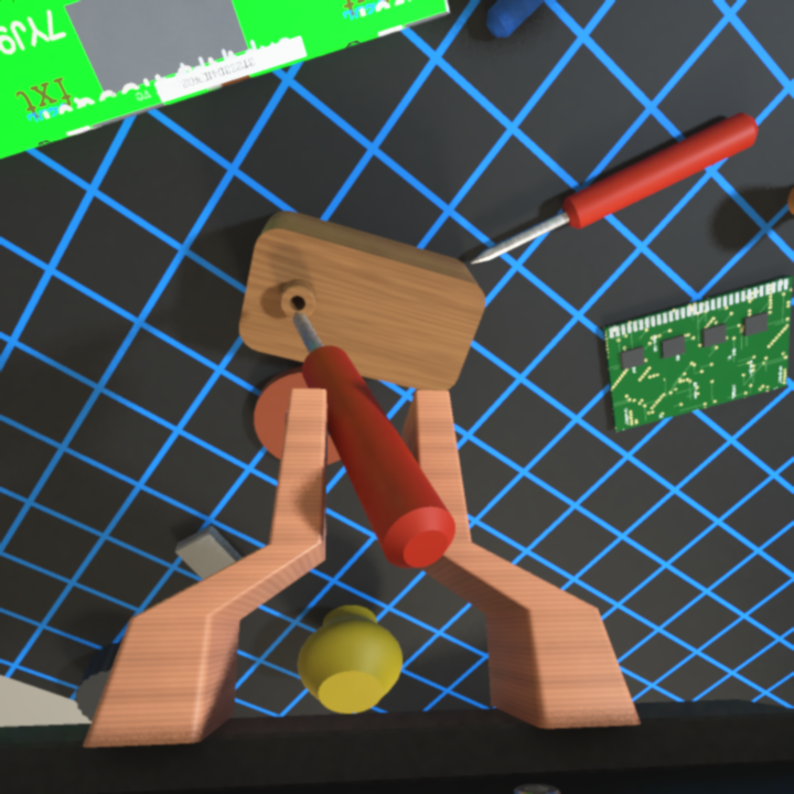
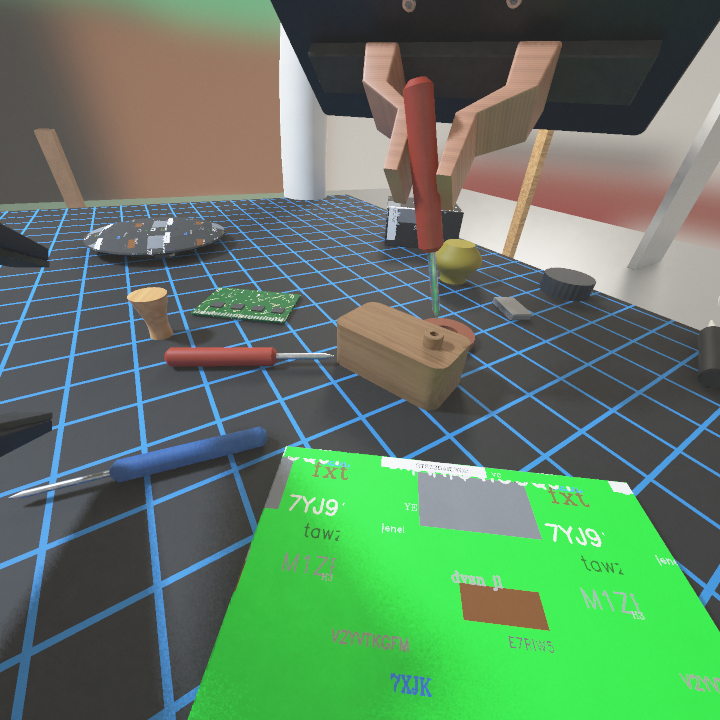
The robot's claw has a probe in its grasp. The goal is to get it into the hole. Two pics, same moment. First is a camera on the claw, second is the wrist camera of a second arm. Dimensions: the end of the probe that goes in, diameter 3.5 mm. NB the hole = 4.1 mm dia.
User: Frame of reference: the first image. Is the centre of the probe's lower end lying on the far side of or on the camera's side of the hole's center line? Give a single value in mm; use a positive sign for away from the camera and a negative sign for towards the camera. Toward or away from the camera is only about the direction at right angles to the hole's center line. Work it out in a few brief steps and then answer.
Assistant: The first image: tip at [295, 312], hole at [297, 303]
The second image: tip at [437, 319], hole at [434, 333]
Let g be the gap along the axis, d the offset away from the first image's camera, and s the offset to the right in the first image
s ≈ 0.1 mm
In the first image it looks 2.3 mm out along the axis: 0.33 g + 0.94 d = 2.3
In the second image it looks 6.6 mm out along the axis: 0.86 g + 0.47 d + 0.18 s = 6.6
Solving: g = 7.8 mm, d = -0.3 mm
=> -0.3
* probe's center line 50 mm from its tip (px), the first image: [349, 409]
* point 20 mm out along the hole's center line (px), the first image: [291, 331]
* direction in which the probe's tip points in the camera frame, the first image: [-0.33, -0.46, 0.83]
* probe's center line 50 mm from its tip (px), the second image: [427, 199]
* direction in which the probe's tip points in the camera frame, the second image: [0.18, 0.86, 0.48]
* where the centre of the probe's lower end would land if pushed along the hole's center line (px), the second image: [434, 334]
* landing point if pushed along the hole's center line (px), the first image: [298, 302]

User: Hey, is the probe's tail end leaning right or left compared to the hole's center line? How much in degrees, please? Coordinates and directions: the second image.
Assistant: left, 15°

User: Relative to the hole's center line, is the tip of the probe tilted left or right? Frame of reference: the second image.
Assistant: right

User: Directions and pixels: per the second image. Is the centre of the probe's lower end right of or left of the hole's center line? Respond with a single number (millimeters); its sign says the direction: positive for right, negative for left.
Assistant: -0.2
